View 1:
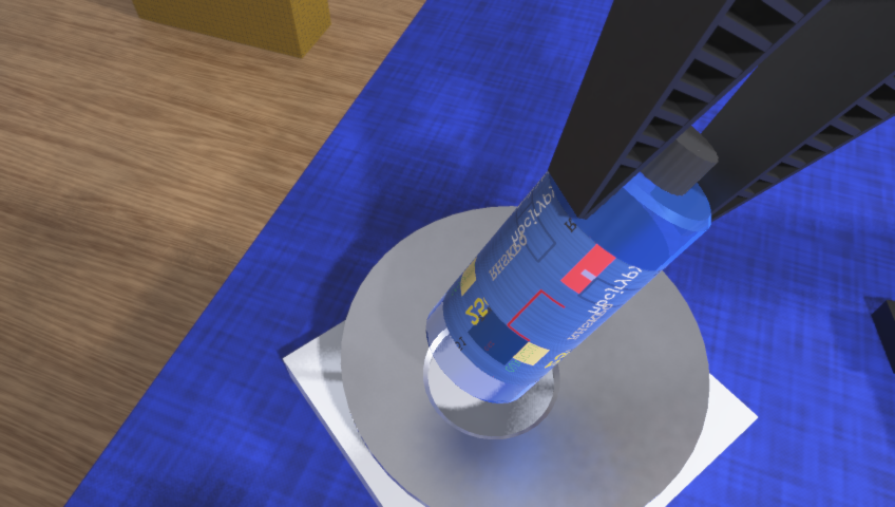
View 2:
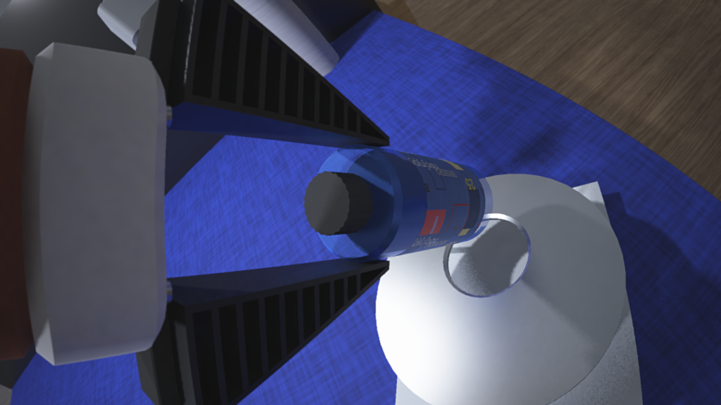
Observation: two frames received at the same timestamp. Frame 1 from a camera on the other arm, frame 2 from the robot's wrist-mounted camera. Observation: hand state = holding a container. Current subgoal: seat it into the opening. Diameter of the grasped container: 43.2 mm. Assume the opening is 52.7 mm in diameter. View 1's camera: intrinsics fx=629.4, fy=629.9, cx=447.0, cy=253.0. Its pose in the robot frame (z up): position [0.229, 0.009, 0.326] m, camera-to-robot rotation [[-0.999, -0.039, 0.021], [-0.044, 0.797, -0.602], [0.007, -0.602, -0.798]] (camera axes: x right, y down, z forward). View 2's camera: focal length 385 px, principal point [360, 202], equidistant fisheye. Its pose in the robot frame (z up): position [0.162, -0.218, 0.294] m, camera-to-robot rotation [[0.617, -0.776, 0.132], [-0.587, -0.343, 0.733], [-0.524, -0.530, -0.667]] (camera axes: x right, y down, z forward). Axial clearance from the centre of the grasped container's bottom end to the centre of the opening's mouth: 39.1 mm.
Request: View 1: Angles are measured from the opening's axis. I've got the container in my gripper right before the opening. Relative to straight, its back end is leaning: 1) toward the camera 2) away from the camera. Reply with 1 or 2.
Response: 2
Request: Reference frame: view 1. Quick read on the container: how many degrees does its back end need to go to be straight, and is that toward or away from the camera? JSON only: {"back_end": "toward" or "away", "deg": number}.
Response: {"back_end": "toward", "deg": 16}
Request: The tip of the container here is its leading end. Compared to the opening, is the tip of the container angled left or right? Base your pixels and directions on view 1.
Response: Left.
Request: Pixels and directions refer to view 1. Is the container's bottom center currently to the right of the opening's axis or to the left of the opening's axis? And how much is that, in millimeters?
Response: 7 mm left
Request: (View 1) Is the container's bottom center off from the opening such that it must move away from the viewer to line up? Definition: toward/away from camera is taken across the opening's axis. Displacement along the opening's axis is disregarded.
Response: Yes
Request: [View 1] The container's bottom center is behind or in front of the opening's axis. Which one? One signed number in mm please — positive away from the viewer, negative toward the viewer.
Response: -12
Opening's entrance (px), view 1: [491, 372]
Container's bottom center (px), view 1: [476, 351]
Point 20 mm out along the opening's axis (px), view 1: [494, 349]
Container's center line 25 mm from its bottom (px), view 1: [516, 309]
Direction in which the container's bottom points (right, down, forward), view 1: [-0.51, 0.64, 0.57]
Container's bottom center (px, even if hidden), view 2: [457, 203]
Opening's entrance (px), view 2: [485, 253]
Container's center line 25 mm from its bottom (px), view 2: [436, 203]
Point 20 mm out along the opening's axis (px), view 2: [476, 238]
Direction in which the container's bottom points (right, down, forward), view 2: [0.64, 0.00, 0.77]
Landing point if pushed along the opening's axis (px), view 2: [478, 236]
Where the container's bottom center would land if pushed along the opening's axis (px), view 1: [472, 398]
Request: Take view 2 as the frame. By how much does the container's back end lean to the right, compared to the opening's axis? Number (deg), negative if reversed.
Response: -21
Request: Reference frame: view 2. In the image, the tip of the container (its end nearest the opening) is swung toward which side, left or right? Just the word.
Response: right
